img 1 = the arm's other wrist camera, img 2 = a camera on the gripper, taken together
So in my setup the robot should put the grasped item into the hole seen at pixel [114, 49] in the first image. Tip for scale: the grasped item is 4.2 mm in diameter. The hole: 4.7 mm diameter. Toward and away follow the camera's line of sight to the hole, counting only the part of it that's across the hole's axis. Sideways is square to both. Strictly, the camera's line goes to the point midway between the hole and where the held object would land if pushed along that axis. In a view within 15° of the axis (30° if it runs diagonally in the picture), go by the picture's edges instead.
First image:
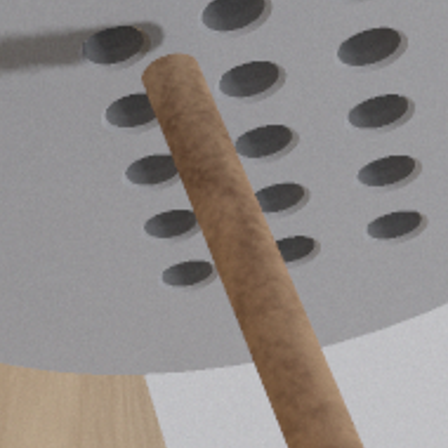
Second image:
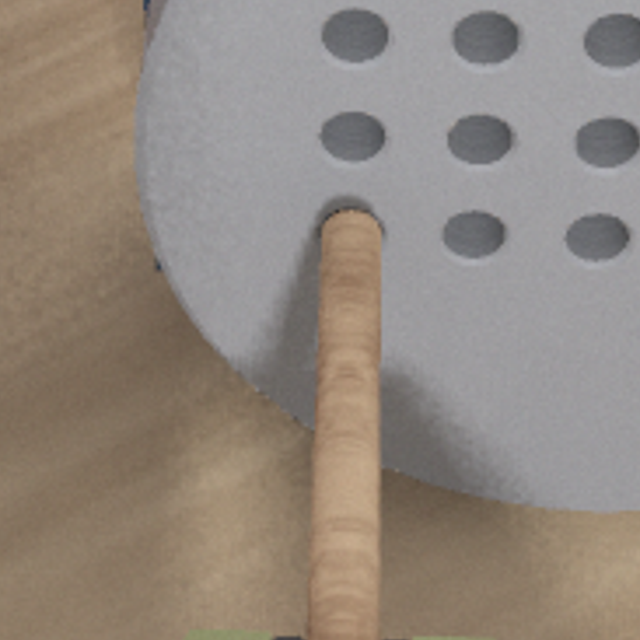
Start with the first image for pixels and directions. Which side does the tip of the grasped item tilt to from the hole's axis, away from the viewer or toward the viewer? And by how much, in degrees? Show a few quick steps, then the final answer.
Tip at [168, 69]
30 mm back along its center line: [311, 412]
If it were straight, that would be at [282, 419]
The difference has a component of 0.2 px toward the viewer
At about 6.91 px/mm, that's 0.2 / 6.91 = 0.0 mm
Its back end leans asin(0.0 / 30) = 0° that way
Final answer: 0 degrees
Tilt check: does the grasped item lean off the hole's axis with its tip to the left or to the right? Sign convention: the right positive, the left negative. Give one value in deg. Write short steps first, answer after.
Tip at [168, 69]
30 mm back along its center line: [311, 412]
If it were straight, that would be at [282, 419]
The difference has a component of 29.4 px to the right
At about 16.58 px/mm, that's 29.4 / 16.58 = 1.8 mm
Its back end leans asin(1.8 / 30) = 3° that way, so its tip points to the left
Final answer: -3
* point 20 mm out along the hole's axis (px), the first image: [177, 260]
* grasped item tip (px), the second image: [351, 231]
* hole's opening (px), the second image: [350, 235]
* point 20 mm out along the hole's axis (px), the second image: [346, 433]
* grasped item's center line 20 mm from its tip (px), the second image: [347, 422]
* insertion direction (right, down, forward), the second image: [0.05, -0.61, 0.79]
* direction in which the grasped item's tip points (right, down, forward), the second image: [0.05, -0.56, 0.83]
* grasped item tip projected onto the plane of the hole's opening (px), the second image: [352, 201]
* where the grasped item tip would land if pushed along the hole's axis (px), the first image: [158, 37]
